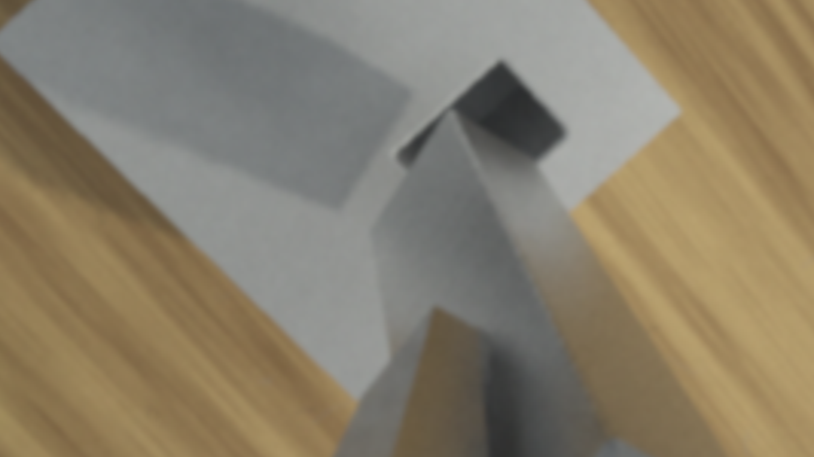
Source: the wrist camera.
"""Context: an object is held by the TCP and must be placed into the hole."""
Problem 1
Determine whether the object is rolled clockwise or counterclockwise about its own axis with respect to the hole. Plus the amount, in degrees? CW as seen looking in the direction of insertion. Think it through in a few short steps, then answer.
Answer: Across its tip, its midline runs from [414, 253] to [489, 138]
Matched to the hole, that would run from [400, 242] to [503, 150]
So it's rolled about 15° counterclockwise
Answer: 15° counterclockwise
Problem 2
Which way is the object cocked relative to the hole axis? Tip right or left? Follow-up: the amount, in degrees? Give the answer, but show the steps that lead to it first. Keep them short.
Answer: Tip at [452, 196]
50 mm back along its center line: [512, 350]
If it were straight, that would be at [503, 342]
The difference has a component of 8.9 px right
At about 12.2 px/mm, that's 8.9 / 12.2 = 0.7 mm
Its back end leans asin(0.7 / 50) = 1° that way, so its tip points left
Answer: 1° left
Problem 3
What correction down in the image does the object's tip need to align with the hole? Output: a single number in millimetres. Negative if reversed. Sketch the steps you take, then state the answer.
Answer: Tip at [452, 196], hole at [480, 144]
Gap along the axis ≈ 11.0 mm
Pushed straight in, it lands at [444, 174]
Its miss has a component of 28.6 px down in the image
Scale that way ≈ 8.12 px/mm
Offset = 28.6 / 8.12 = 3.5 mm
Answer: -3.5
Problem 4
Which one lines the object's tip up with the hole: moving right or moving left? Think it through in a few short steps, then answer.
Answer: Tip at [452, 196], hole at [480, 144]
Gap along the axis ≈ 11.0 mm
Pushed straight in, it lands at [444, 174]
Its miss has a component of 37.1 px left
Scale that way ≈ 8.32 px/mm
Offset = 37.1 / 8.32 = 4.5 mm
Answer: right
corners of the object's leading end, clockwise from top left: [450, 114], [528, 162], [453, 276], [375, 230]
